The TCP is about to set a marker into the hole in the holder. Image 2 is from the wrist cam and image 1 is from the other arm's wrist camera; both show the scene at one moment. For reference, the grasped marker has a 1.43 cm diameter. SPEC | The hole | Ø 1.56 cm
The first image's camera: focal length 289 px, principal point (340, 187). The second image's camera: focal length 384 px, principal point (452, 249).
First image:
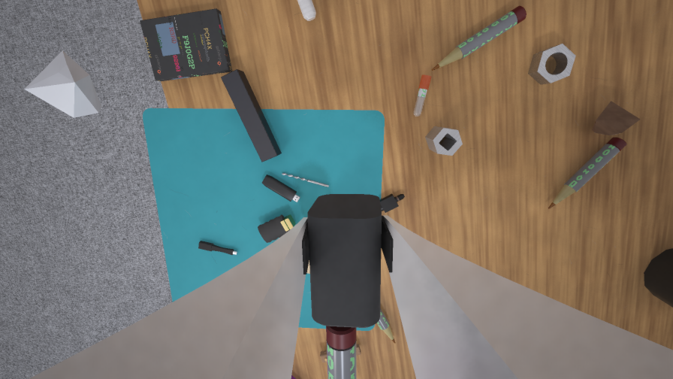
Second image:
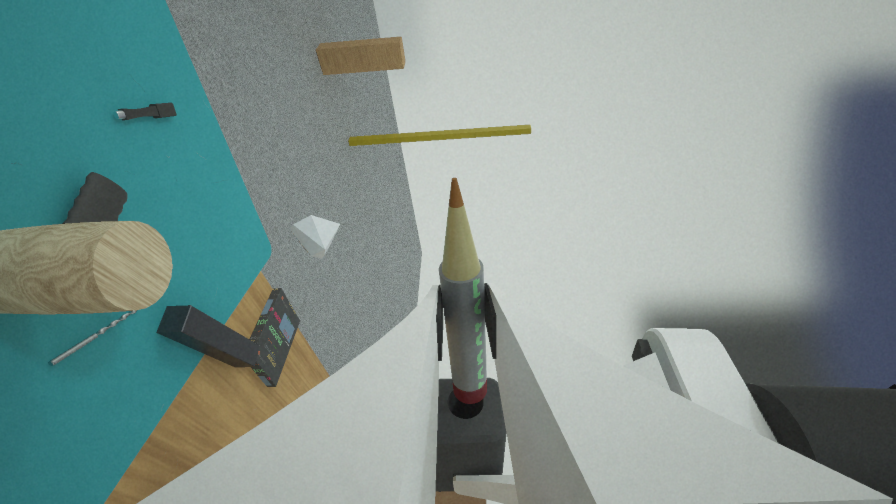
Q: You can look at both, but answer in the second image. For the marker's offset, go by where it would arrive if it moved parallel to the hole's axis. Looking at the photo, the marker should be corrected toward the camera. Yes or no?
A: Yes
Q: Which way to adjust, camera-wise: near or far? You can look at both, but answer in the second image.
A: Near.
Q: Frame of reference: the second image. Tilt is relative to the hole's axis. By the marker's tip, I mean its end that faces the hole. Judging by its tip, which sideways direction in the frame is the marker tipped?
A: Right
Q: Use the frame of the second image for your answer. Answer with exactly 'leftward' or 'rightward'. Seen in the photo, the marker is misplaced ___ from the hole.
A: rightward
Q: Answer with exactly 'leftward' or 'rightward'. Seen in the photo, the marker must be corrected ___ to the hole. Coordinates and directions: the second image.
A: leftward
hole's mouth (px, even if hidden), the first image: (343, 305)
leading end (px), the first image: (341, 321)
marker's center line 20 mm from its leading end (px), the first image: (341, 356)
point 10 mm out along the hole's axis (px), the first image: (343, 323)
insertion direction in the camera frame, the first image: [-0.02, -0.98, -0.22]
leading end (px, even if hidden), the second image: (470, 389)
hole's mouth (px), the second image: (465, 401)
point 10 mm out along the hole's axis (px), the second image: (465, 388)
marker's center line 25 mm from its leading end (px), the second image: (467, 352)
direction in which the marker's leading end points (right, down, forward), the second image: [0.07, 0.79, 0.61]
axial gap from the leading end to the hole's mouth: 7.4 mm
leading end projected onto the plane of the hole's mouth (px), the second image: (470, 399)
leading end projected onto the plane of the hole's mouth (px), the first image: (340, 307)
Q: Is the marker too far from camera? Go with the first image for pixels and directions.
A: No
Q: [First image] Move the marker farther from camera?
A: Yes
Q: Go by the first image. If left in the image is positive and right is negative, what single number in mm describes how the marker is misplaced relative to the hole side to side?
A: +1.3 mm
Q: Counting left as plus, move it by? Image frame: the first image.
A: -1.3 mm
